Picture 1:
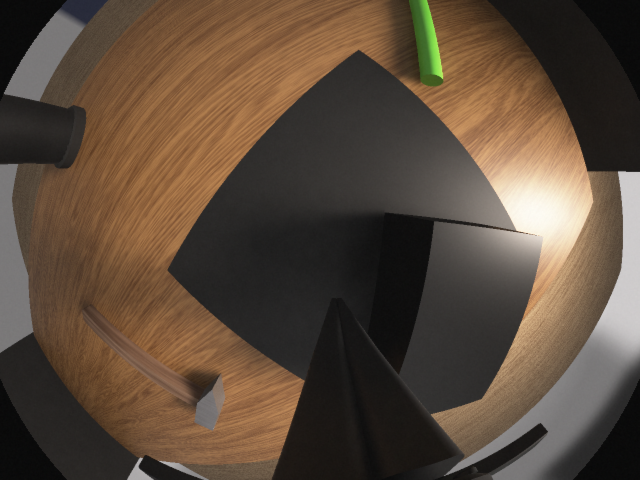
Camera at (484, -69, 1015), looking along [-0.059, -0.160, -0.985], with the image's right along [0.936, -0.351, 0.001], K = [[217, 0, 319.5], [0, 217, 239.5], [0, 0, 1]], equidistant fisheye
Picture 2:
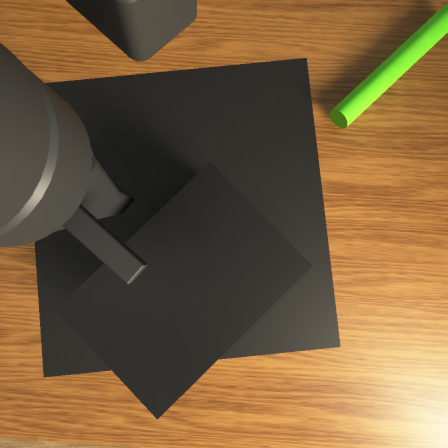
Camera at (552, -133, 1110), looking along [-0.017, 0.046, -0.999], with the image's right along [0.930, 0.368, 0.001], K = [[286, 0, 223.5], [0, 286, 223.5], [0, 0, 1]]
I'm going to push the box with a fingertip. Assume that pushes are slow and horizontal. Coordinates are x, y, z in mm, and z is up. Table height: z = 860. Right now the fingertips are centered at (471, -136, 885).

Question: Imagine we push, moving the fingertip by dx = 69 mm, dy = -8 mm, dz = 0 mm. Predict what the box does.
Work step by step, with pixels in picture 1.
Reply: The push goes from (336, 307) to (432, 280).
In picture 1, it goes mostly right.
The center of mass is at (444, 315). Projected to the push's height, it's at (437, 308).
The push's line passes above the center of mass.
Pushing right, above the center of mass, turns it clockwise.
Answer: It slides, and turns clockwise by about 20° (seen from above).

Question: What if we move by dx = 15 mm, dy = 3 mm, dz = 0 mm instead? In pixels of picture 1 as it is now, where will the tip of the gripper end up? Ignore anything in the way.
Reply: (355, 295)

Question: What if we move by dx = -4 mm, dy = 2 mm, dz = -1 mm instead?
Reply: (330, 305)
